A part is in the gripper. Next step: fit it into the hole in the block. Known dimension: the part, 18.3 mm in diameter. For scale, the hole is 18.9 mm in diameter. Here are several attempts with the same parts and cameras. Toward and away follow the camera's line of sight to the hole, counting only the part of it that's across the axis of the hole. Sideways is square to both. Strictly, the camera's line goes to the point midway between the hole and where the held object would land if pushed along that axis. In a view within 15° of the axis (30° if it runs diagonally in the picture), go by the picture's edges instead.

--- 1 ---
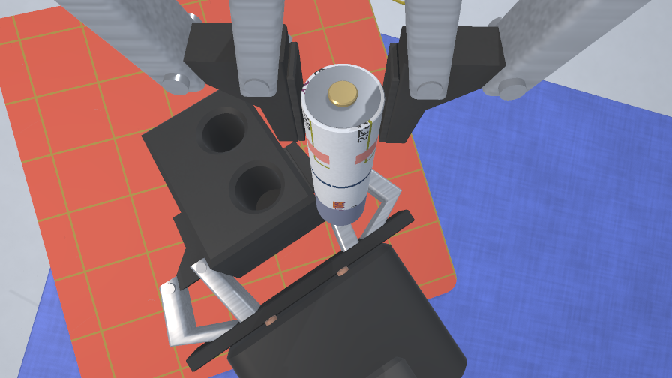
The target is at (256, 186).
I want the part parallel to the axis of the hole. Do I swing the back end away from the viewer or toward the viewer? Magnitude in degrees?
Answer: toward, 0.5°
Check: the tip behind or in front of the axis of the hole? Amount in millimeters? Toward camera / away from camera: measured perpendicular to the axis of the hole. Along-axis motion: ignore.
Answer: in front, 24 mm
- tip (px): (340, 202)
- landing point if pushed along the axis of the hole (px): (341, 203)

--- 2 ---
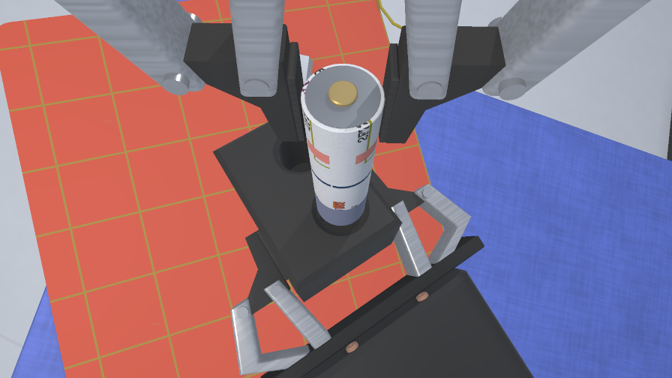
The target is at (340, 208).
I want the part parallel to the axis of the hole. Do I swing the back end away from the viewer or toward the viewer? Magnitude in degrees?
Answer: 0.0°
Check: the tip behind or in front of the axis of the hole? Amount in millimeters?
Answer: 0 mm
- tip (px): (340, 202)
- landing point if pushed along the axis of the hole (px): (340, 208)

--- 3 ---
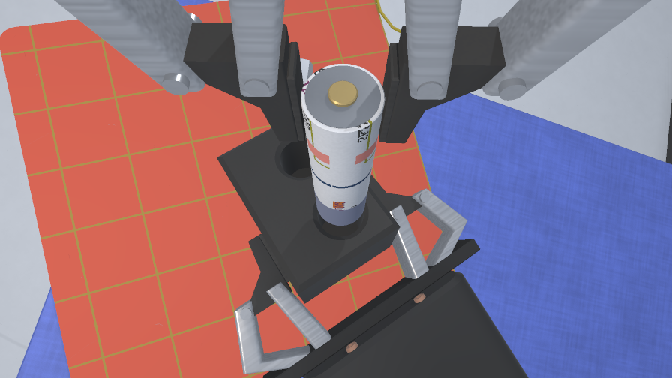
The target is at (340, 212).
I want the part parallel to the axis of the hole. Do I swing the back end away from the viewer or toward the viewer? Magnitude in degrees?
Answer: 0.0°
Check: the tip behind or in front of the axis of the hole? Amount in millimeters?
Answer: 0 mm
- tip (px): (340, 202)
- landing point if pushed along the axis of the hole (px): (340, 212)

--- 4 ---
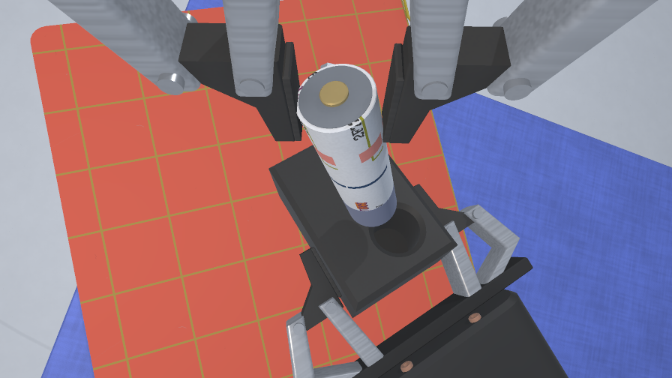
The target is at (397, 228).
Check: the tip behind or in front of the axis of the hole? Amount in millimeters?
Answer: behind, 2 mm
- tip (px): (372, 203)
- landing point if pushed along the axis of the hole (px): (369, 214)

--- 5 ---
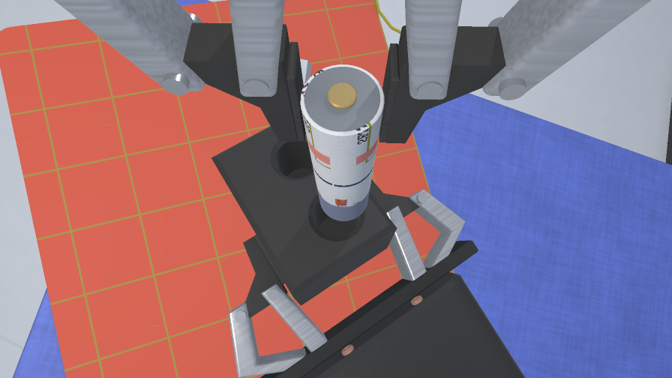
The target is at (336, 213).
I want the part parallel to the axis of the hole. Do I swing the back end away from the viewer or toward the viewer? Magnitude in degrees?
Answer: away, 2.3°
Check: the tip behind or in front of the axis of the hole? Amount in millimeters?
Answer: behind, 3 mm
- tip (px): (343, 198)
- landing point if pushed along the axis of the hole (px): (343, 206)

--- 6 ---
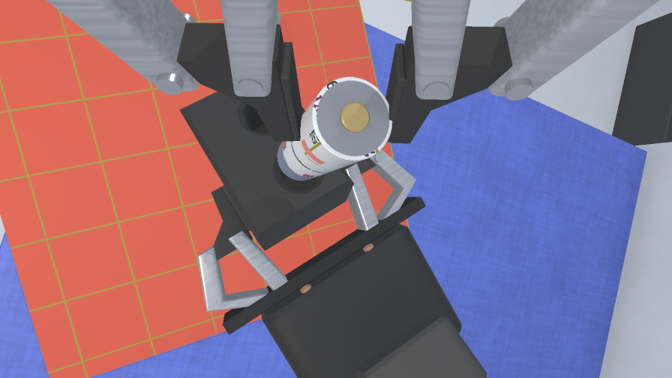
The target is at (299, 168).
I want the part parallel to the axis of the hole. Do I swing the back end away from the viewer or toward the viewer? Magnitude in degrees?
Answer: away, 13.4°
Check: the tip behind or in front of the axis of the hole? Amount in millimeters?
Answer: in front, 2 mm
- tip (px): (300, 157)
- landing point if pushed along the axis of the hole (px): (300, 172)

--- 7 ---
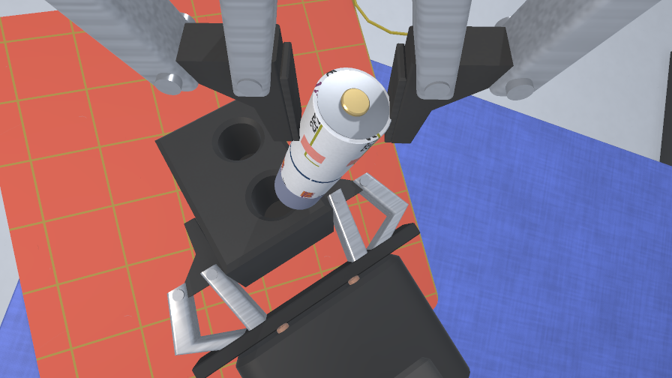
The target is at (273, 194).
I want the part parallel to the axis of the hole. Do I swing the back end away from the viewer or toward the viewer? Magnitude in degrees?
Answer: away, 12.2°
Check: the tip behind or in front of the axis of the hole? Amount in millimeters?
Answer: in front, 5 mm
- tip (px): (298, 186)
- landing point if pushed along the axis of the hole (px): (301, 196)

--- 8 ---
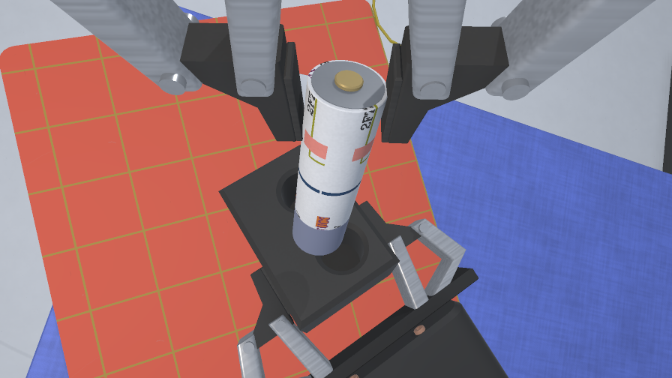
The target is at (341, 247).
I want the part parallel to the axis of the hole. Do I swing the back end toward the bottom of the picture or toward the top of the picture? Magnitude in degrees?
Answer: down, 14.2°
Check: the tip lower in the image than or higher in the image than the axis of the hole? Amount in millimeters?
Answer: 0 mm
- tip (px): (318, 232)
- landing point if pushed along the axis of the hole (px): (320, 247)
